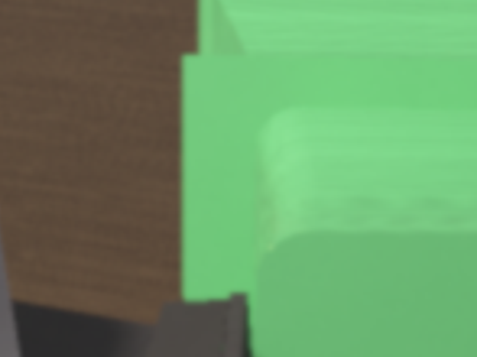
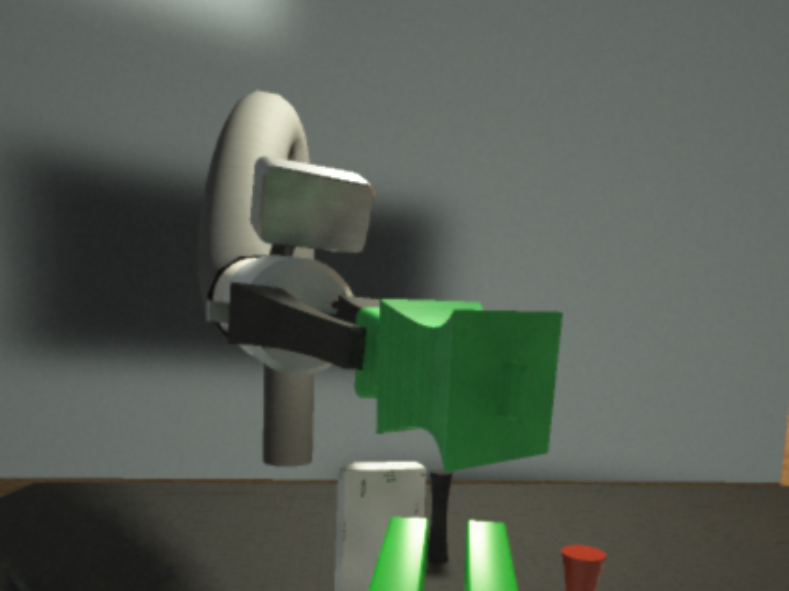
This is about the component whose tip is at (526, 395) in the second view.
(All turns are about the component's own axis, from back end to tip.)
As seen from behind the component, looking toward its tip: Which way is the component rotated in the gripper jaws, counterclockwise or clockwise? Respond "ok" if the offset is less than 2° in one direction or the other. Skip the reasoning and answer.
clockwise
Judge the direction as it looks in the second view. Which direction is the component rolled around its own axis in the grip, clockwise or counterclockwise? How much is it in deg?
counterclockwise, 4.5°
